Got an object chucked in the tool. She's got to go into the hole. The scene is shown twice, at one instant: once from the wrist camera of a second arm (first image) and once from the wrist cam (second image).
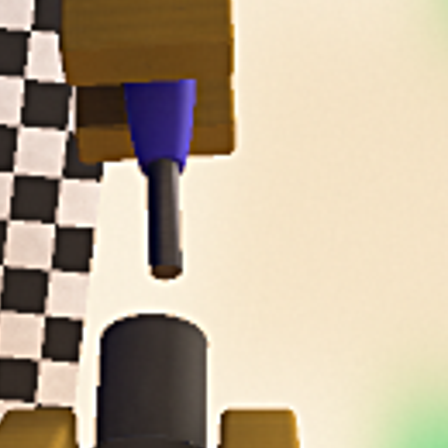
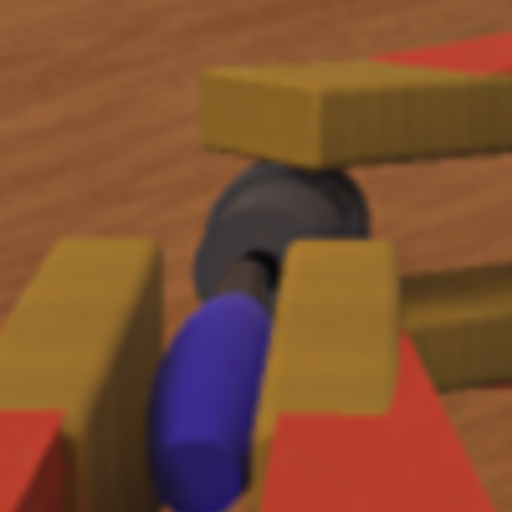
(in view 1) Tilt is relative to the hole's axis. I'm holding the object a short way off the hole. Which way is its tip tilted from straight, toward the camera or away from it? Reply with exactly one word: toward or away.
away
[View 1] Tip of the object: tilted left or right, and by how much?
Right by 4°
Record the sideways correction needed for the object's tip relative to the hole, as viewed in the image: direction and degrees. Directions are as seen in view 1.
Left, 4°
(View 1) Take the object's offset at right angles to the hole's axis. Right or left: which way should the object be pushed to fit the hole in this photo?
It should be pushed to the left.
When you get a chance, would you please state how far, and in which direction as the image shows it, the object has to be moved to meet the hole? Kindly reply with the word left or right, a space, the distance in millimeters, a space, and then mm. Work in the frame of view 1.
left 1.0 mm
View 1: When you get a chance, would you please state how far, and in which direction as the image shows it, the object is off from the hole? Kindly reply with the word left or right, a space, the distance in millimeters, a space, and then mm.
right 1.0 mm
